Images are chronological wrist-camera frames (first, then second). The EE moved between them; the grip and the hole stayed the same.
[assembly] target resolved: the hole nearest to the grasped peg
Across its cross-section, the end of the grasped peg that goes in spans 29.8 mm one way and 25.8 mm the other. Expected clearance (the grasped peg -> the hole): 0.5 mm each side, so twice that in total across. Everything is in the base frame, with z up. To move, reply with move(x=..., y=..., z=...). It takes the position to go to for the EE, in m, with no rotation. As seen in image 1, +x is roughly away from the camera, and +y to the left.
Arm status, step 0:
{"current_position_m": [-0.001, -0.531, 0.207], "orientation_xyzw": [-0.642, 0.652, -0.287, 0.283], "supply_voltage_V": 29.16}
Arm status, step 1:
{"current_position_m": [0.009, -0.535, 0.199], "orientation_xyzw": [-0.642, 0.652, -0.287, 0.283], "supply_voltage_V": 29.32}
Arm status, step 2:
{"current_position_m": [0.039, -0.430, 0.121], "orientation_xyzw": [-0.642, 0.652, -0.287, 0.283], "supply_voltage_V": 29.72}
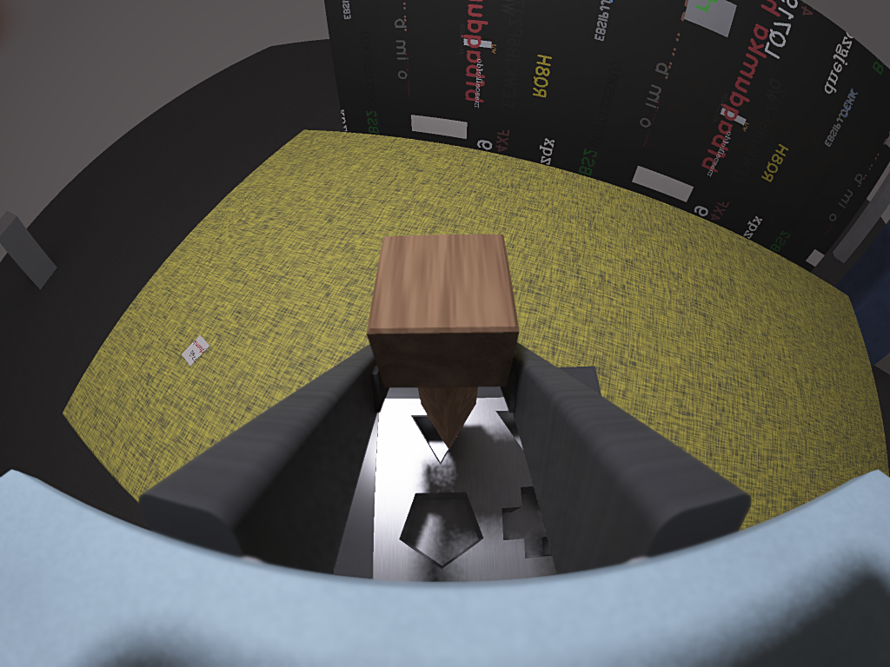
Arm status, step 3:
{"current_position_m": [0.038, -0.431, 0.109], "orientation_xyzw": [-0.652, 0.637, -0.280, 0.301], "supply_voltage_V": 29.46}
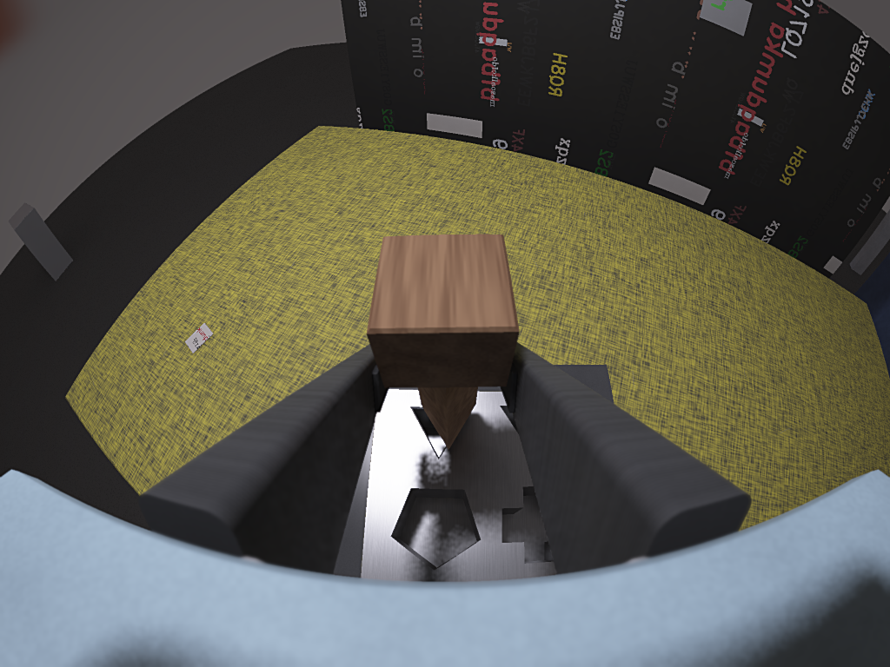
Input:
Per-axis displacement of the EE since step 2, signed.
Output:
[-0.001, -0.001, -0.012]
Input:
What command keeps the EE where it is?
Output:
move(x=0.038, y=-0.431, z=0.109)
